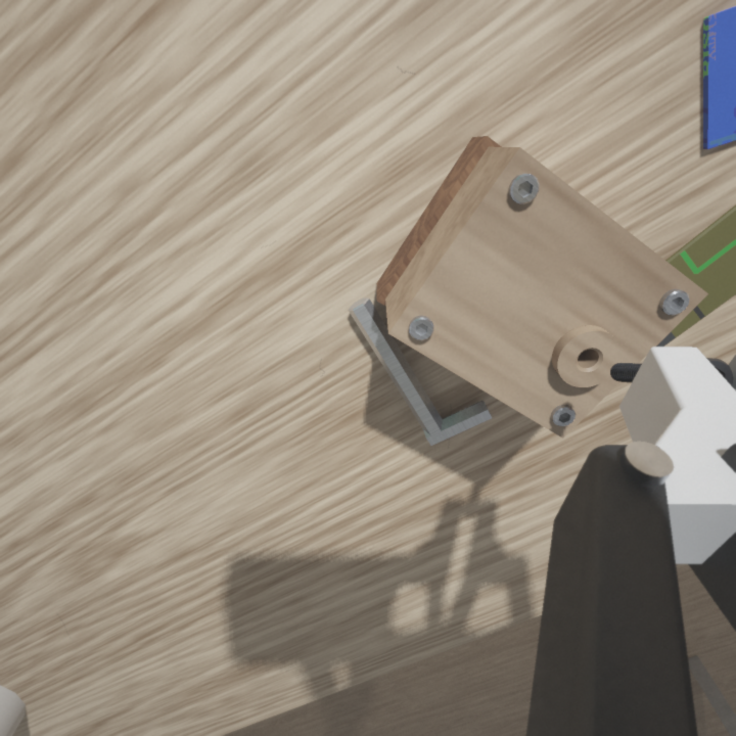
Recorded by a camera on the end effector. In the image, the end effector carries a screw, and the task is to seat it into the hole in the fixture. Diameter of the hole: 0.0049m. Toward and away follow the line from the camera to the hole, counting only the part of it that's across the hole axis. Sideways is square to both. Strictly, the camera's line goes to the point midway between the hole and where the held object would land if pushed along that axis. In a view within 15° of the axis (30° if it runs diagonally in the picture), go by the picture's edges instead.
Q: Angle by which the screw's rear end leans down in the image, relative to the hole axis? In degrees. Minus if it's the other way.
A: -17.9
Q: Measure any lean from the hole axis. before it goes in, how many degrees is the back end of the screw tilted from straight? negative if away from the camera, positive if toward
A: +17.3°
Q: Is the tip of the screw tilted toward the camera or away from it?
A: away
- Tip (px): (619, 372)
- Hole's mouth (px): (589, 360)
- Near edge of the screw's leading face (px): (611, 366)
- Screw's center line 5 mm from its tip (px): (632, 373)
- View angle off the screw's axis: 27.9 degrees
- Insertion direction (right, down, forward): [0.01, -0.44, 0.90]
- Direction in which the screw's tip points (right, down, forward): [0.02, -0.03, 1.00]
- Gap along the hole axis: 12 mm
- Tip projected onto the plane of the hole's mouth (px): (594, 349)
